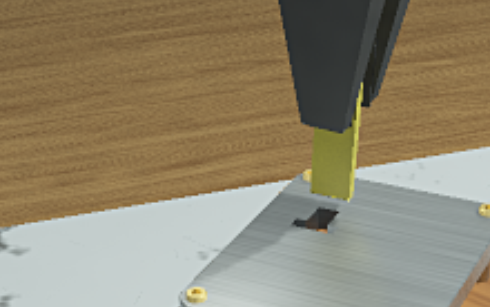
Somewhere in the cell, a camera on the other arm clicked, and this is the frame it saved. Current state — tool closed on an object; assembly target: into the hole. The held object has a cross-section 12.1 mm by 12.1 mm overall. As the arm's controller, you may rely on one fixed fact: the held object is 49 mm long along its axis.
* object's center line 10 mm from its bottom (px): (339, 157)
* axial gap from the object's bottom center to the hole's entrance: 7 mm
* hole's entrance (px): (320, 219)
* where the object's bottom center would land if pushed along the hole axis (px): (336, 209)
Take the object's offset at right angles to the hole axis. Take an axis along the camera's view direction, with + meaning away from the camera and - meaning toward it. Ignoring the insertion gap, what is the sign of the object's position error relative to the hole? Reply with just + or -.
+
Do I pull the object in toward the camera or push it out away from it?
Pull it in toward the camera, 6 mm.
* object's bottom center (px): (337, 189)
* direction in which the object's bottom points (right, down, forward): [-0.01, 0.82, 0.58]
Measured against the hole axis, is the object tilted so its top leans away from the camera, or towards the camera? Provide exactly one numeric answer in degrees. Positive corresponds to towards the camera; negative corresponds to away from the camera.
-3
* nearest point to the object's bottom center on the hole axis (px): (320, 198)
